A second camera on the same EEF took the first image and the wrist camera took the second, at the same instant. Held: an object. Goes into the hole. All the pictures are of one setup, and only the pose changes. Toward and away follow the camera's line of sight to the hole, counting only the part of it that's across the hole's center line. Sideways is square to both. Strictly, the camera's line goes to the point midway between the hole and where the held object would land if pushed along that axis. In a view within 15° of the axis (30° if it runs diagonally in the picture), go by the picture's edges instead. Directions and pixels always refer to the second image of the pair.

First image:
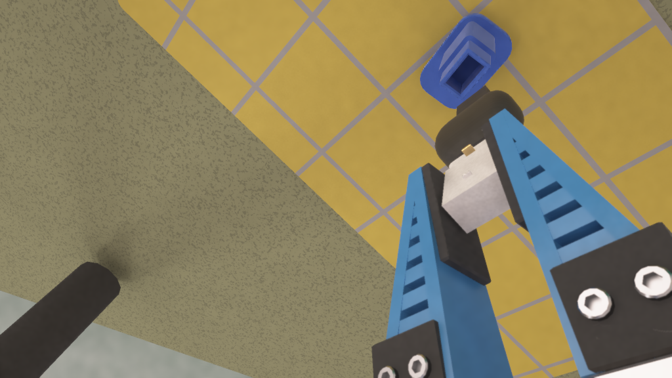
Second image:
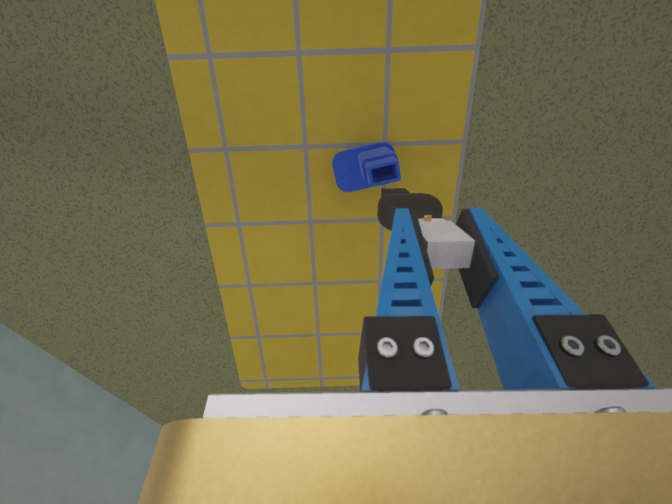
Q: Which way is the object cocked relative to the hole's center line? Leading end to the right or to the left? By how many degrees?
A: 3° left

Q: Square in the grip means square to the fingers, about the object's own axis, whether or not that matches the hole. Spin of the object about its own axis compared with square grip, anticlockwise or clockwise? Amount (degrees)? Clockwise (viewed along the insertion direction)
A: 0°

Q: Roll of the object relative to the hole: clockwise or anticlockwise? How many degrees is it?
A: 13° clockwise

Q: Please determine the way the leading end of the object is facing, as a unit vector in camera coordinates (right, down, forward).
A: [-0.07, -0.42, 0.91]

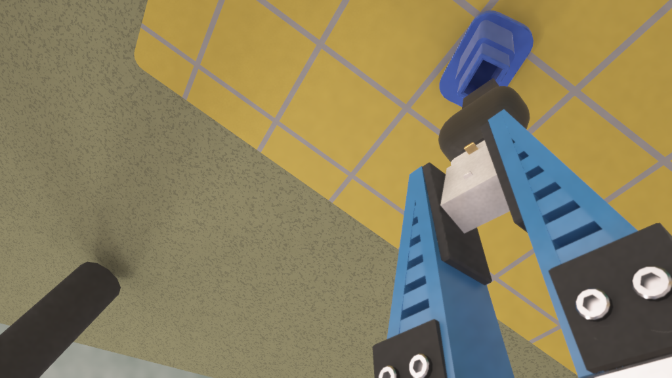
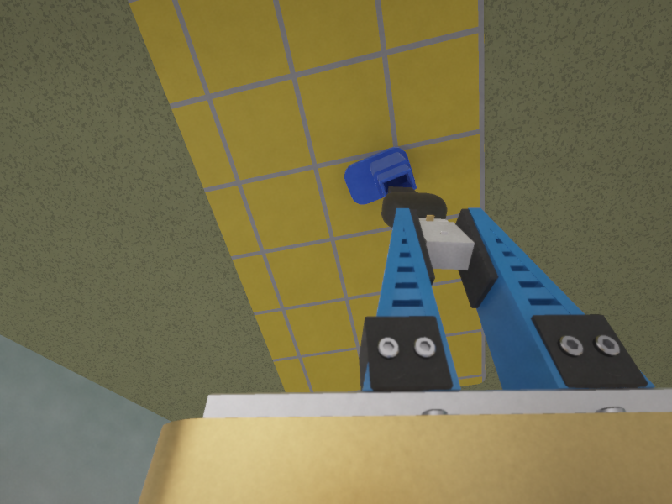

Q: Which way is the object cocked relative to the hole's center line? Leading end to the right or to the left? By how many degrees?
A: 2° left

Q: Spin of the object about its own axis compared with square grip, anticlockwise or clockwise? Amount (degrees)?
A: 3° clockwise

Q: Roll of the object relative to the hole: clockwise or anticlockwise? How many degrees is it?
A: 25° clockwise

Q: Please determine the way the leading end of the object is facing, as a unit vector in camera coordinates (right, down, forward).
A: [-0.01, -0.43, 0.90]

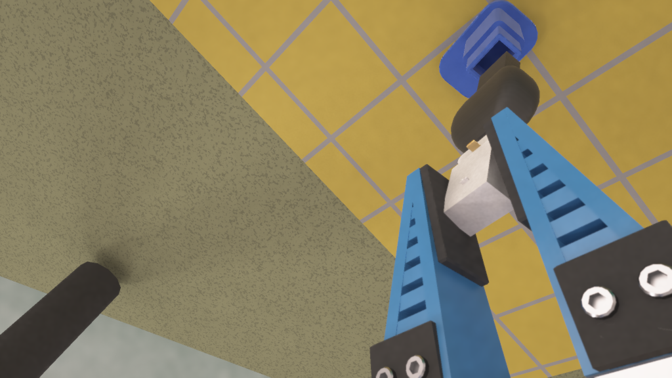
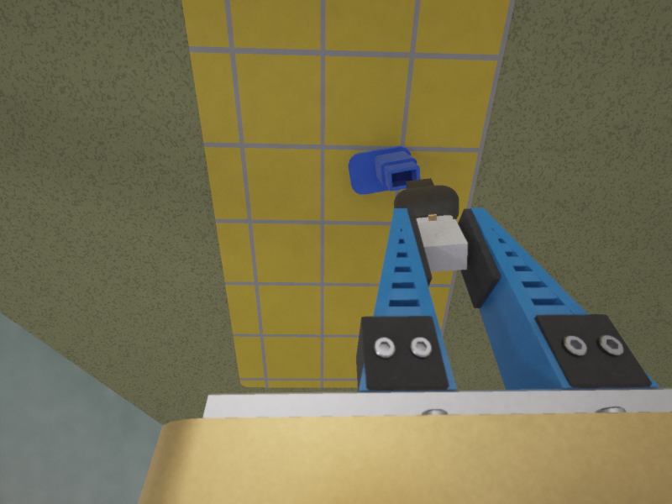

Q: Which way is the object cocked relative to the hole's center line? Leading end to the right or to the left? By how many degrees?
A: 8° right

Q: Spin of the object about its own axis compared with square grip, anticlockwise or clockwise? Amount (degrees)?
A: 10° anticlockwise

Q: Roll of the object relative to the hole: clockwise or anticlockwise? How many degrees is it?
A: 0°

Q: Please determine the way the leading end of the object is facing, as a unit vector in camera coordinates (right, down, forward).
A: [0.13, -0.49, 0.86]

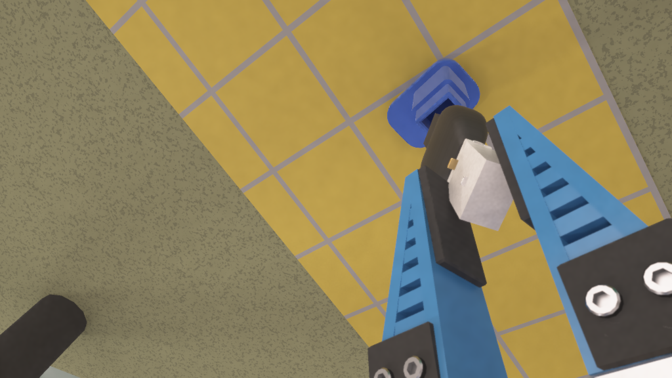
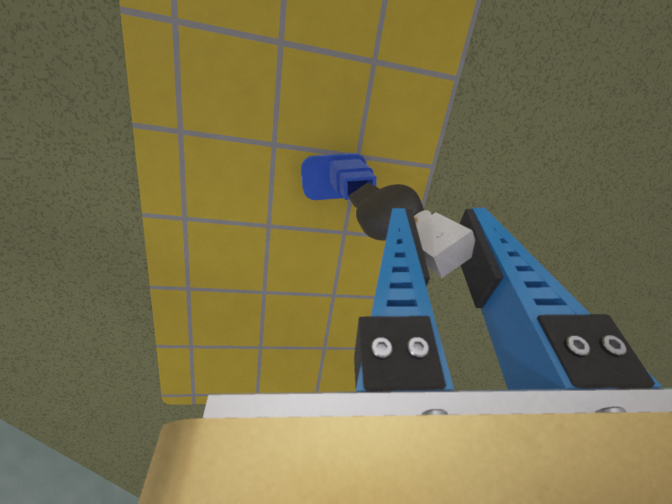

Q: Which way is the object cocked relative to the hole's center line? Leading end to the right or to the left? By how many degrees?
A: 11° left

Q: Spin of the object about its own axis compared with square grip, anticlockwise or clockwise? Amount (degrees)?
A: 29° anticlockwise

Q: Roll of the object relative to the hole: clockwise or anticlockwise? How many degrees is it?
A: 27° anticlockwise

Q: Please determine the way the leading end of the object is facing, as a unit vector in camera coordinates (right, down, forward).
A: [-0.33, -0.41, 0.85]
